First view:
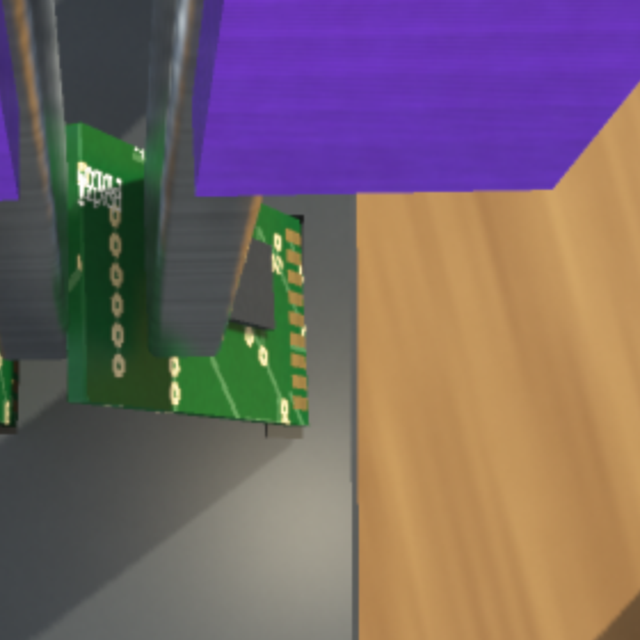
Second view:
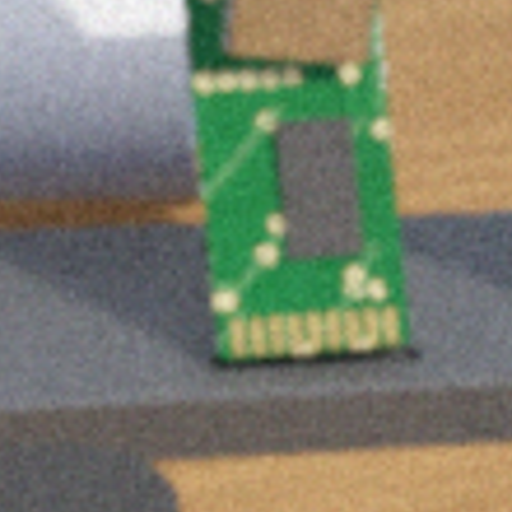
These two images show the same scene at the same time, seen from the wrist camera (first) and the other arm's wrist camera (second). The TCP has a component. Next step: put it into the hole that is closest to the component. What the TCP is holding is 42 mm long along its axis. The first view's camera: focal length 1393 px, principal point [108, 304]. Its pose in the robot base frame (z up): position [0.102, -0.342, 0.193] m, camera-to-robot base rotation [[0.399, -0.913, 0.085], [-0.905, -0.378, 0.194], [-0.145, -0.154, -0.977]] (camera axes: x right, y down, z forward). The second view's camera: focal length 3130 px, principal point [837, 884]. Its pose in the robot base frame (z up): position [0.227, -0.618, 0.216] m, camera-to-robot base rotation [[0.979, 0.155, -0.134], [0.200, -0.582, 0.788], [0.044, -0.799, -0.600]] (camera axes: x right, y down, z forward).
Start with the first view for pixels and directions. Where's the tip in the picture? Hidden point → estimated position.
[297, 322]

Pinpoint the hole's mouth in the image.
[284, 325]

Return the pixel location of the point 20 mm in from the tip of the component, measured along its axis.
[208, 298]

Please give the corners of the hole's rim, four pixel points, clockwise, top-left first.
[266, 214], [303, 214], [303, 438], [264, 438]

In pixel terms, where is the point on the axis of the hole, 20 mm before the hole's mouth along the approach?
[279, 291]

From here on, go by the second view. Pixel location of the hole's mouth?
[315, 357]

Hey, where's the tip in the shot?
[315, 351]

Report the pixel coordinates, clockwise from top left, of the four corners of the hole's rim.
[210, 354], [417, 344], [420, 360], [211, 370]

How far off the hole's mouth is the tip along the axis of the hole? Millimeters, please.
1 mm

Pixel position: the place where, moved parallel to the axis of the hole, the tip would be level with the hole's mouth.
[316, 362]

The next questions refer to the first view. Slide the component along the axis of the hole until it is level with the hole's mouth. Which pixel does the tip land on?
[297, 324]

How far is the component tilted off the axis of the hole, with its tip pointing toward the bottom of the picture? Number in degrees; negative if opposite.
-1

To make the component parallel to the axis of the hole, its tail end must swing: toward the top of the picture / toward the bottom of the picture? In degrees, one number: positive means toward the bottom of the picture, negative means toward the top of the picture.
-1

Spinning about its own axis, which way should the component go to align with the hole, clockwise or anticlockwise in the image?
It should go clockwise.

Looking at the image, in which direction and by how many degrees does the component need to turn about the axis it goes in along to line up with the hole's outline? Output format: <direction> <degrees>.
clockwise 3

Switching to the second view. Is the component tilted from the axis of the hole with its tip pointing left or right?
Right

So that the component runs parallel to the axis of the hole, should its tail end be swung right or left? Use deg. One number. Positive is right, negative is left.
+2
